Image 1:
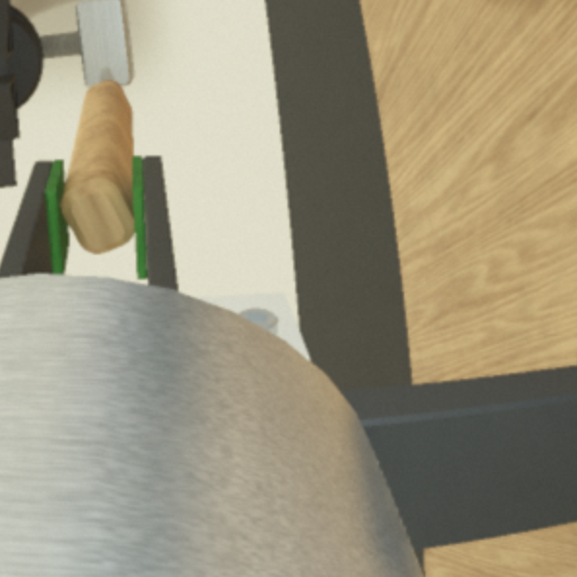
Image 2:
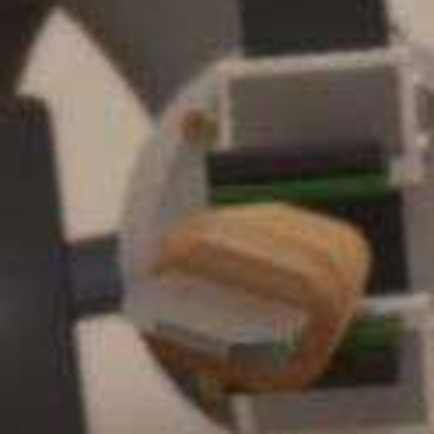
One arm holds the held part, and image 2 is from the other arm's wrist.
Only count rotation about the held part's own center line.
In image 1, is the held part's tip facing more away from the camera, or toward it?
Away

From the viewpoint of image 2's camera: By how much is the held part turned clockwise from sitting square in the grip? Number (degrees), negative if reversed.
+22

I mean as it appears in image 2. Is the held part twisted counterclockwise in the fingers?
No
